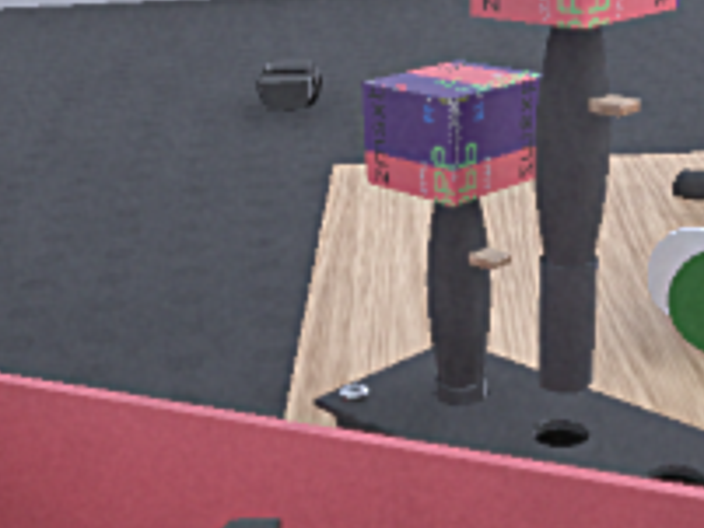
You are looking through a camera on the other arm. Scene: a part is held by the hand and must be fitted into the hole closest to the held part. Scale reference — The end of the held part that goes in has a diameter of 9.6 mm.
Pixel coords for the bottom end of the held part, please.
(565, 381)

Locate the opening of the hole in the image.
(560, 433)

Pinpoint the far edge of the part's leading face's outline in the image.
(565, 370)

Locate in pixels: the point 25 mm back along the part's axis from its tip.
(569, 243)

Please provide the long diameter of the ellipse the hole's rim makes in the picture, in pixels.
57 px

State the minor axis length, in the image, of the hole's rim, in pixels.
27 px

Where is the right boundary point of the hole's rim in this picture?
(588, 434)

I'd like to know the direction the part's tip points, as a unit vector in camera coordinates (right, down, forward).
[0.03, 0.88, 0.48]

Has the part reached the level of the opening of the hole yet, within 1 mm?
No

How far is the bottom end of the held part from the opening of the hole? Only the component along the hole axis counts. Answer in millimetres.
10.1 mm

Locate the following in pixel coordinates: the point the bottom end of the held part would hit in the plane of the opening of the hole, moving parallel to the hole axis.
(563, 432)

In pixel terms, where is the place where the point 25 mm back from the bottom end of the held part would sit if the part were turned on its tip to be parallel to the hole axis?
(569, 243)

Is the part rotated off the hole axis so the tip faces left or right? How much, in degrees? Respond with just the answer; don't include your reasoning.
0°

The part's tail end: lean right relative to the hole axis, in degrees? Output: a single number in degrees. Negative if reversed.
0

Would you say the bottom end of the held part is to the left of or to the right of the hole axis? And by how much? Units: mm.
Right, 0.6 mm
